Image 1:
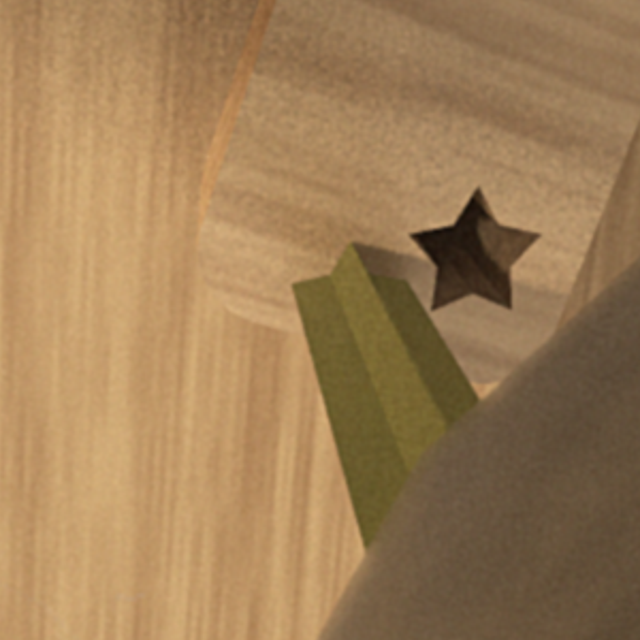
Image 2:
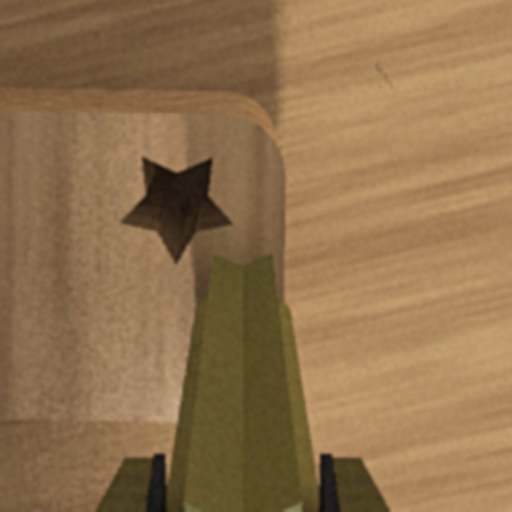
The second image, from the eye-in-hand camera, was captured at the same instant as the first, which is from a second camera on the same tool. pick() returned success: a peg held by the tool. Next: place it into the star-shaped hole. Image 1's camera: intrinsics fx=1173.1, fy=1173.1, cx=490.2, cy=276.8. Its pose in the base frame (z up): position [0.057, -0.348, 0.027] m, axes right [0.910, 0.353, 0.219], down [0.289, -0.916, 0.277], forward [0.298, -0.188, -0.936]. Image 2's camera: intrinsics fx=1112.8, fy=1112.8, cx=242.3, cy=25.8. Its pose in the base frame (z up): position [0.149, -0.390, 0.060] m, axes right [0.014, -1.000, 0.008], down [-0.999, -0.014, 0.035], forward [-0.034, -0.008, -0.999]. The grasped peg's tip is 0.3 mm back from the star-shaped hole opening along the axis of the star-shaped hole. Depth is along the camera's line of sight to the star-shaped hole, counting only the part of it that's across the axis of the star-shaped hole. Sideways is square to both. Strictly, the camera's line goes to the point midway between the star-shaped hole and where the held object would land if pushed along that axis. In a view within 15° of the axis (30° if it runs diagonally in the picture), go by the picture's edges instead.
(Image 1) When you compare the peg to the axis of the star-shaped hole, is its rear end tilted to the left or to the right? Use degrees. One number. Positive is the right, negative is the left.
+1
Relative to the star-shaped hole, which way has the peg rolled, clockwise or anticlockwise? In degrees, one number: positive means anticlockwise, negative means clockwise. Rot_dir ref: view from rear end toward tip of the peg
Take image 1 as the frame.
+1
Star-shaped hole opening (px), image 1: (474, 255)
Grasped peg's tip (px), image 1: (349, 300)
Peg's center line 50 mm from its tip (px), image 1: (404, 429)
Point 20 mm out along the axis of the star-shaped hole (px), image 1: (504, 293)
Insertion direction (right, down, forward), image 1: [-0.22, -0.28, 0.94]
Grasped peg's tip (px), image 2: (242, 293)
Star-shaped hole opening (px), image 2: (176, 205)
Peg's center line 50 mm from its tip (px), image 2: (242, 385)
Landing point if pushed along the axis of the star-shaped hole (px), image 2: (242, 293)
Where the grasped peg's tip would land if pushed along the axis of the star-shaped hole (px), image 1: (349, 299)
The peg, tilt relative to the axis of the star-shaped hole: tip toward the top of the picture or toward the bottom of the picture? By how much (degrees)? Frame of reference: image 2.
Down, 1°
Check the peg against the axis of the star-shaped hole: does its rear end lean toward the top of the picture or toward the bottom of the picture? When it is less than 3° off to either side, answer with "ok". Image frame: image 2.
ok
